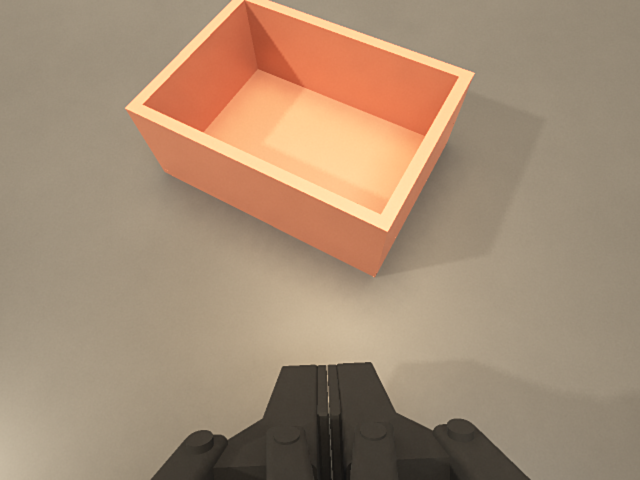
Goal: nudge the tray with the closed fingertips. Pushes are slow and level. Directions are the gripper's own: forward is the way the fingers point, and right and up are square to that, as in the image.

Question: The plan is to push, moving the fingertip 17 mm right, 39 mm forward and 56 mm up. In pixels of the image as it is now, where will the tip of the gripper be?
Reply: (369, 177)

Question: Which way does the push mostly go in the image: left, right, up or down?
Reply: up

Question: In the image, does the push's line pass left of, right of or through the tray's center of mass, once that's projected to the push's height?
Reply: Right of it

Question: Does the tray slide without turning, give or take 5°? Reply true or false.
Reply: false
